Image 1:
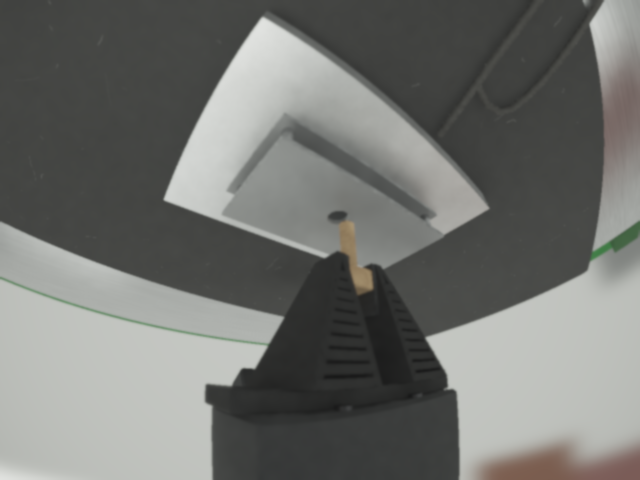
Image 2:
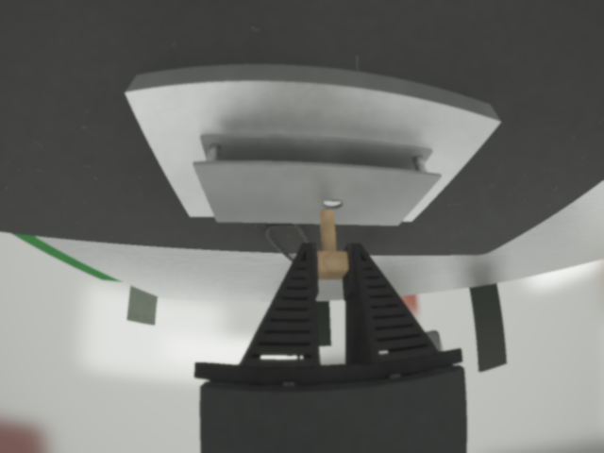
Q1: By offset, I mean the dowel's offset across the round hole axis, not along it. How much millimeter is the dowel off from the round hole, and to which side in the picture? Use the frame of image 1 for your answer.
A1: 3.2 mm to the right
